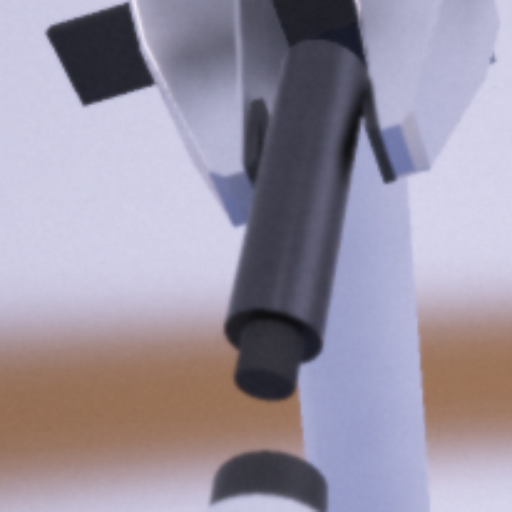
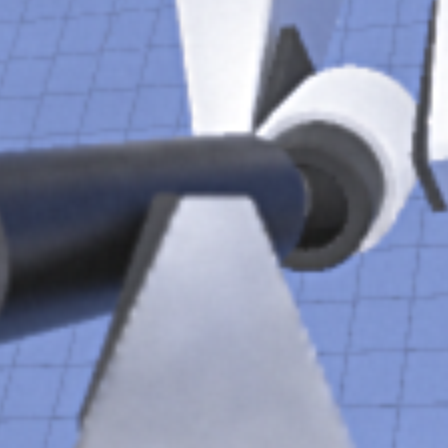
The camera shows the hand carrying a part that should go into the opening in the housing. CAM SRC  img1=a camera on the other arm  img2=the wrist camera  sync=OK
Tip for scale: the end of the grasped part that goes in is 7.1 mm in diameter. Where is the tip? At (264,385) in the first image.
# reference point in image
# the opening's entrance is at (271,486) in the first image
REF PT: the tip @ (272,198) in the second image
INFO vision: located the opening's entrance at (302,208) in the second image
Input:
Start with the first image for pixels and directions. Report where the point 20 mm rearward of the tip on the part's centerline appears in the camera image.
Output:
(291,248)
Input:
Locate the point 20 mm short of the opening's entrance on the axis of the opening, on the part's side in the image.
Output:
(286,365)
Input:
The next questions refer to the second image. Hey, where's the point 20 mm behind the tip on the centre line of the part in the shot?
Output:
(161,218)
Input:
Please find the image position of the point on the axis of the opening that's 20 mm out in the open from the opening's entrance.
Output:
(247,285)
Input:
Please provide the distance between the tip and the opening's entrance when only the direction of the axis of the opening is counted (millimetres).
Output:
11.6
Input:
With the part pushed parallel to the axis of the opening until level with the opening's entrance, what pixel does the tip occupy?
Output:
(303,159)
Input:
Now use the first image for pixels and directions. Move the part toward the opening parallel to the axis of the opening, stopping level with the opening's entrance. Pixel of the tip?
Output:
(254,459)
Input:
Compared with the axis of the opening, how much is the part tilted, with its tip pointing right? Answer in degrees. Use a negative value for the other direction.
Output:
-3
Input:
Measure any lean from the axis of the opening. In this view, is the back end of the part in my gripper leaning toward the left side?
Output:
No
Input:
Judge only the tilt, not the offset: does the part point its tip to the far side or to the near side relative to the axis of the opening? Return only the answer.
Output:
far side
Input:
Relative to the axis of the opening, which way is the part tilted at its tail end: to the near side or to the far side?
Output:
near side
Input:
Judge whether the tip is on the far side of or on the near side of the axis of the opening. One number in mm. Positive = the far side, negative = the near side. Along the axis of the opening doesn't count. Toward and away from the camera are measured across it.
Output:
-4.0
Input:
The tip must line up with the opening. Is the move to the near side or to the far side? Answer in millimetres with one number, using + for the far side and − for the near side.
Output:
4.0
